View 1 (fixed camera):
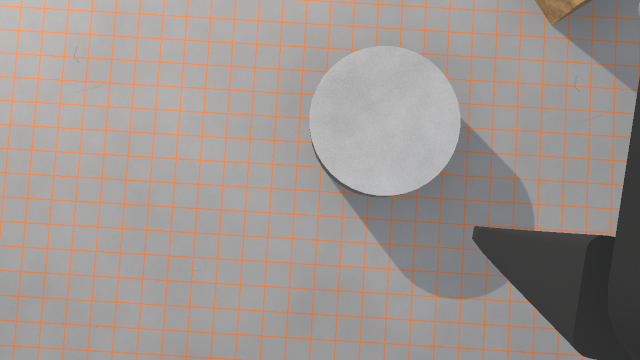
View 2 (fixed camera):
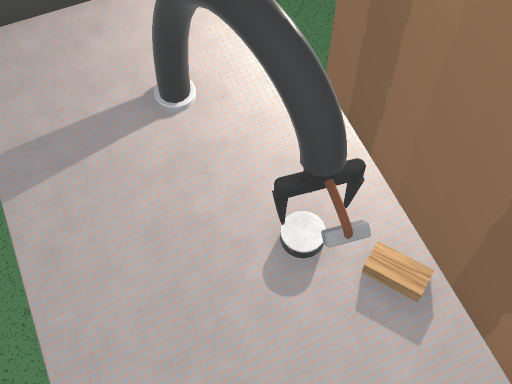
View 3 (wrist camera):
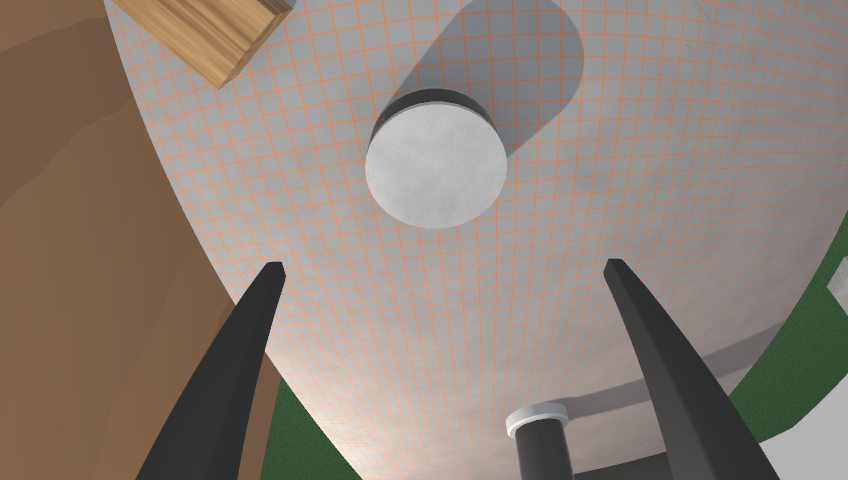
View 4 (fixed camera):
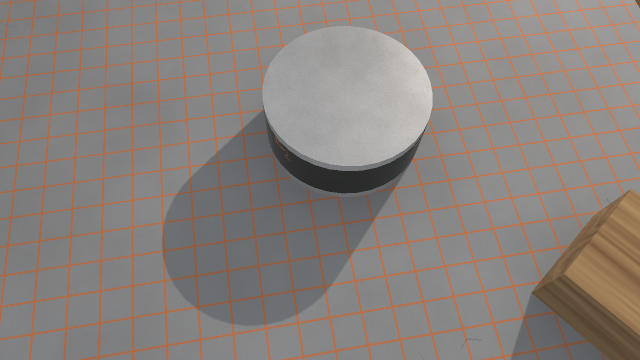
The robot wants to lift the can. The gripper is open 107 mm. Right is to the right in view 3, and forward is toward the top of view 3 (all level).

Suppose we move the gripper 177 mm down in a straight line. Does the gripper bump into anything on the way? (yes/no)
yes
